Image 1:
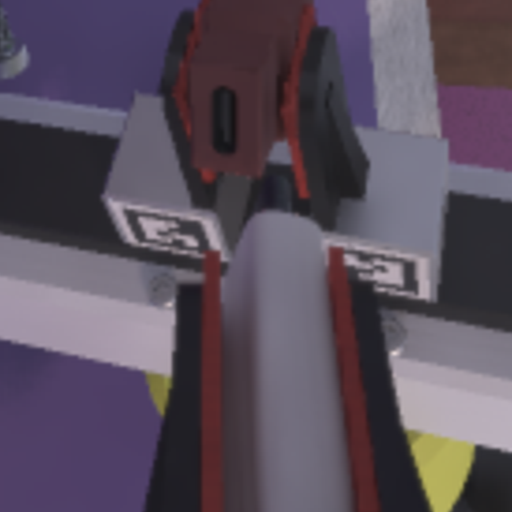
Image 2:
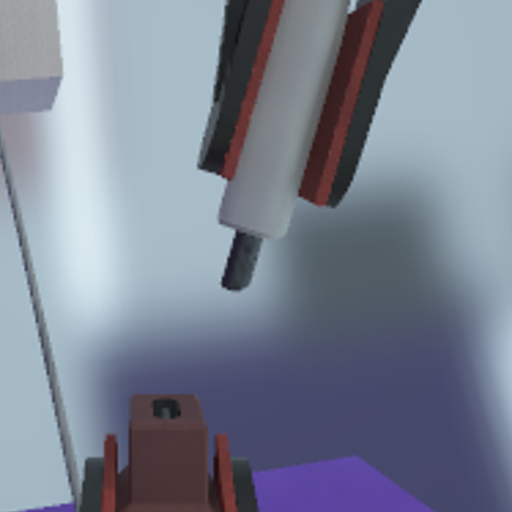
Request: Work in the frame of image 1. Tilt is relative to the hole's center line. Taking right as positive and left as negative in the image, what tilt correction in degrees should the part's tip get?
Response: 17°
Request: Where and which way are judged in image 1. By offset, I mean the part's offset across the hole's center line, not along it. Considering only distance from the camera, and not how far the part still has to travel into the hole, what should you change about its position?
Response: Move it farther from the camera
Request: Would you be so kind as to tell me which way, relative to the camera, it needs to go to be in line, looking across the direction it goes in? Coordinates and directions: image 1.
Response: Away from the camera
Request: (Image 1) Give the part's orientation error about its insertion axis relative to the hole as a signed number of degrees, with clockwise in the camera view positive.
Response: 18°
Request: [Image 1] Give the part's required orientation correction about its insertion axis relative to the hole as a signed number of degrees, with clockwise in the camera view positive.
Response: -18°
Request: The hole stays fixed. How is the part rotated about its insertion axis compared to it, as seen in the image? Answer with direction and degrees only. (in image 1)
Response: clockwise 18 degrees
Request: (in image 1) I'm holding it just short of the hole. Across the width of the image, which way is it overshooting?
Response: To the right.
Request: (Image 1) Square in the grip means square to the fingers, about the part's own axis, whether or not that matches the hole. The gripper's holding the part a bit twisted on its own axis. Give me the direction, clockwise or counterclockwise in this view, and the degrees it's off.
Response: Clockwise, 18°
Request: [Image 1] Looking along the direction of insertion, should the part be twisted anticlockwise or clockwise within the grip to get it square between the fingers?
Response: anticlockwise
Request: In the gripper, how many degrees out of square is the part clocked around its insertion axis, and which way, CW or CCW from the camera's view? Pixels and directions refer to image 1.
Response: 18° CW
